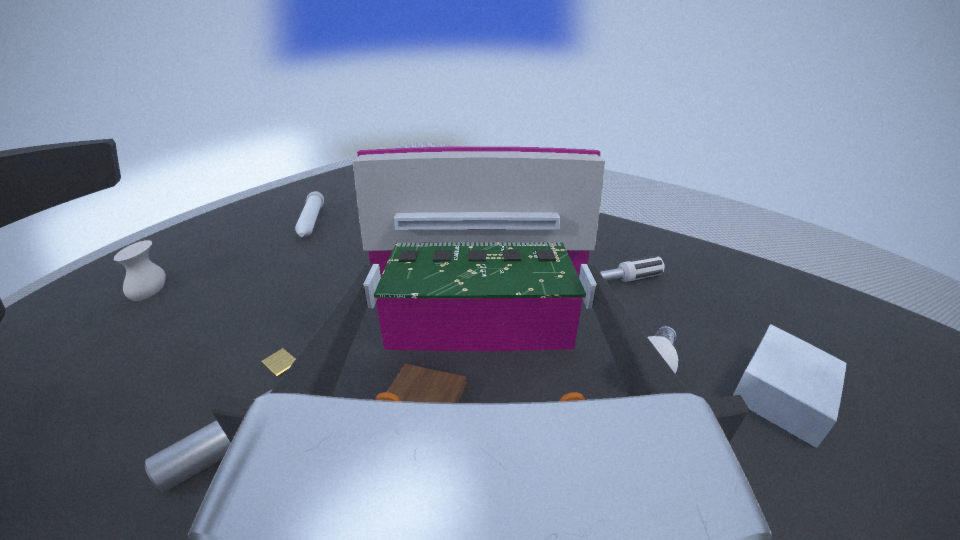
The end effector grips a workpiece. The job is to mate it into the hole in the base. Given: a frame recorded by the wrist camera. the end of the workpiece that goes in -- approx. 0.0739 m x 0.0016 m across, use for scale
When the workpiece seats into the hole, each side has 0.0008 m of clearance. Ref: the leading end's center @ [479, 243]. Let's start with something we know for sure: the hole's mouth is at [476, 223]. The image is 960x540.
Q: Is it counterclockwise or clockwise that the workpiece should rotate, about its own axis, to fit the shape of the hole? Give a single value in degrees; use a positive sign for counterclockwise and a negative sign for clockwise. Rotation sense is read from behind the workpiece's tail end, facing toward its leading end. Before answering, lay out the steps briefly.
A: Across its leading end, its midline runs from [399, 244] to [559, 243]
Matched to the hole, that would run from [399, 244] to [559, 243]
So it's rolled about 0°
Answer: 0
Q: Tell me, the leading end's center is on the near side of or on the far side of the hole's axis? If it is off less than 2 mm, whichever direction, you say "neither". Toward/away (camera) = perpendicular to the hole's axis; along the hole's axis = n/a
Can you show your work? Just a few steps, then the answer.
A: Leading end at [479, 243], hole at [476, 223]
Gap along the axis ≈ 15.7 mm
Pushed straight in, it lands at [479, 230]
Its miss has a component of 6.8 px to the far side
Scale that way ≈ 1.96 px/mm
Offset = 6.8 / 1.96 = 3.5 mm
Answer: far side
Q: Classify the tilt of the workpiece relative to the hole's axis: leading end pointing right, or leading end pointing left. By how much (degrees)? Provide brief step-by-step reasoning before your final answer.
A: Leading end at [479, 243]
30 mm back along its center line: [479, 277]
If it were straight, that would be at [479, 277]
The difference has a component of 0.3 px right
At about 2.7 px/mm, that's 0.3 / 2.7 = 0.1 mm
Its tail end leans asin(0.1 / 30) = 0° that way
Answer: 0°
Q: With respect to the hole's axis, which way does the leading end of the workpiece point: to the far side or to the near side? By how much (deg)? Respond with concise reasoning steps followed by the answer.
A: If it were straight, the workpiece would be seen about 25° from end-on
It's seen about 24° from end-on
Its tail end leans 25 - 24 = 1° to the near side, so its leading end points to the far side
Answer: far side, 1°
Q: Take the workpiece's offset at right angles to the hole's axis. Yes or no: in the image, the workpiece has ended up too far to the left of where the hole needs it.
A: No
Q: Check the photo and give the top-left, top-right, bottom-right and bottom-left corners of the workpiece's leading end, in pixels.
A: [399, 242], [559, 242], [558, 245], [399, 246]
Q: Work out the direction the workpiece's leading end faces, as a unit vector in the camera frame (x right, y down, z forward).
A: [-0.01, -0.47, 0.88]
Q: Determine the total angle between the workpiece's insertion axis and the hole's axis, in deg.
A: 0°
